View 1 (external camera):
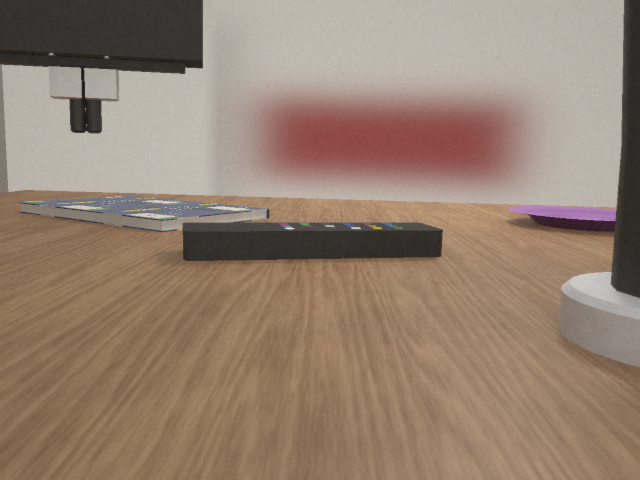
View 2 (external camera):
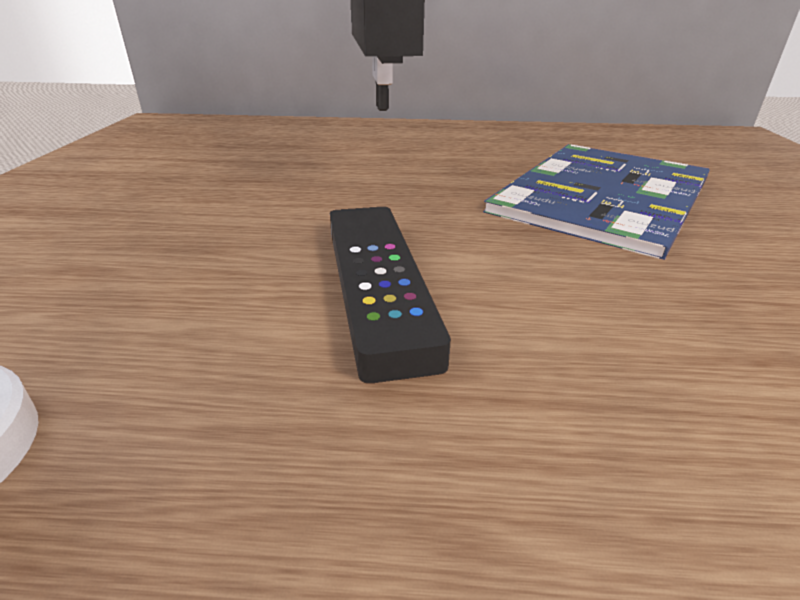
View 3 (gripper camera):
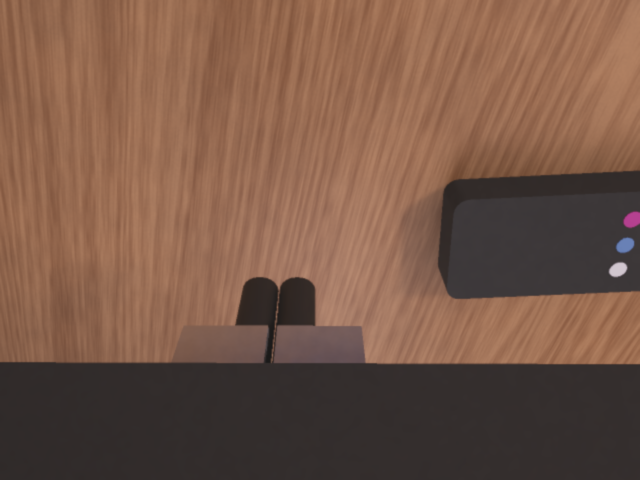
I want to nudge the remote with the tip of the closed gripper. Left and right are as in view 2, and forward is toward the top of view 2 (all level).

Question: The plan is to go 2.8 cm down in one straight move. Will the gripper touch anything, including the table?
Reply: No.
